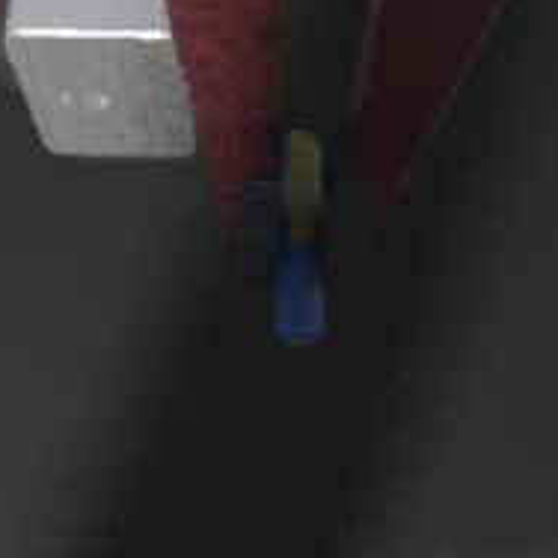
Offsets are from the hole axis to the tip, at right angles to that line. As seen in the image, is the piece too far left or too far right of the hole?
Too far right

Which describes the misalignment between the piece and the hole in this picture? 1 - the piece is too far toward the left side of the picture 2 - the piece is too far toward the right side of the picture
2

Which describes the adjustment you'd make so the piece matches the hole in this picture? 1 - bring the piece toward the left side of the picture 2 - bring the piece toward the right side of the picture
1

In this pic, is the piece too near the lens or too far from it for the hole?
Too far

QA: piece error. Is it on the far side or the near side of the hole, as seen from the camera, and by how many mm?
Far side, 8.9 mm

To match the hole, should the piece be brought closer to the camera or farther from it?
Closer

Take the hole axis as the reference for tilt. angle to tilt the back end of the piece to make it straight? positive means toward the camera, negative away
-5°

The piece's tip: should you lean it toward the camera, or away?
toward
